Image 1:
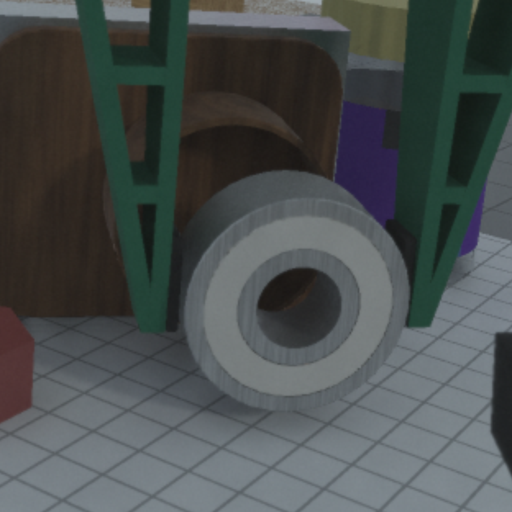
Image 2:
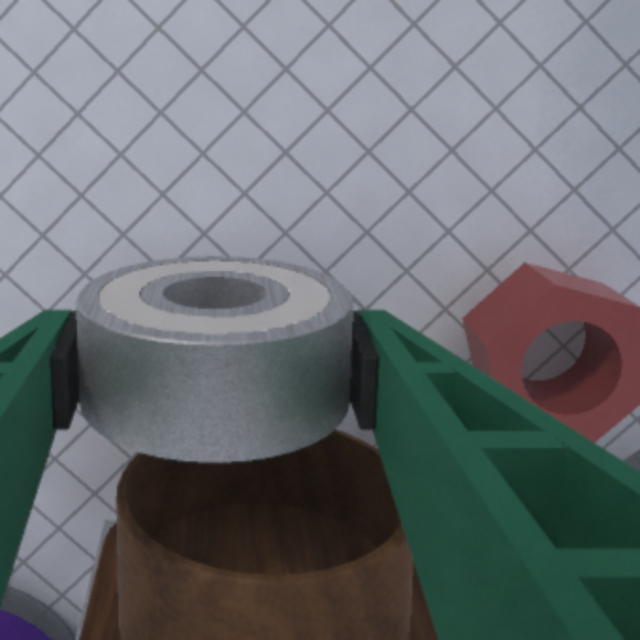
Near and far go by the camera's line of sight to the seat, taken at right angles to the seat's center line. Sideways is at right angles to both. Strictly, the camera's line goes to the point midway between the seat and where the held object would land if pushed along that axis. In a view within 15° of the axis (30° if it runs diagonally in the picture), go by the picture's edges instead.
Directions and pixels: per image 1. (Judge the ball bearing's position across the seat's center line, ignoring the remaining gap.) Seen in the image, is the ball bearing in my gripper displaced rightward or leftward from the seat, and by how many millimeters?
Rightward, 3.5 mm
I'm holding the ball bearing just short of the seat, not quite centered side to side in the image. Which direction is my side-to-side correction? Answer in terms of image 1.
Leftward.
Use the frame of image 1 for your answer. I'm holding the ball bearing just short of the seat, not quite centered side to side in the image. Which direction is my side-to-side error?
Rightward.
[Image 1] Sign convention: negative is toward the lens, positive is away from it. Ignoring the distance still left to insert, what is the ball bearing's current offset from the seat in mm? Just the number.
8.1
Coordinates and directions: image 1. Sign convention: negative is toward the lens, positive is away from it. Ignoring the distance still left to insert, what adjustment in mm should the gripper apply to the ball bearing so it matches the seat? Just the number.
-8.1
